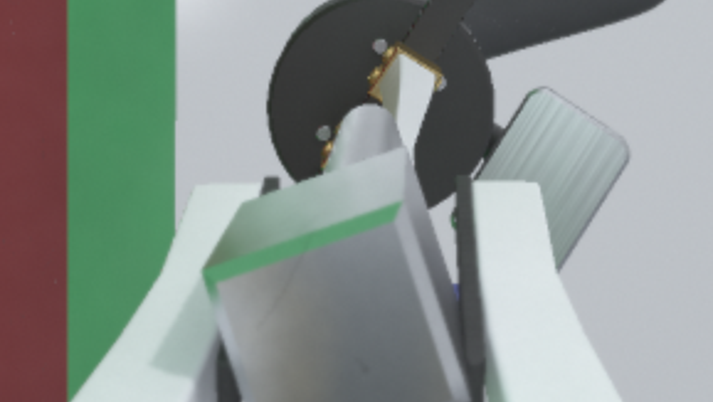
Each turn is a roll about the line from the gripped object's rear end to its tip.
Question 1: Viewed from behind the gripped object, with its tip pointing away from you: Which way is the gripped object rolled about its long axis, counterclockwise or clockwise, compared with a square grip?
Counterclockwise
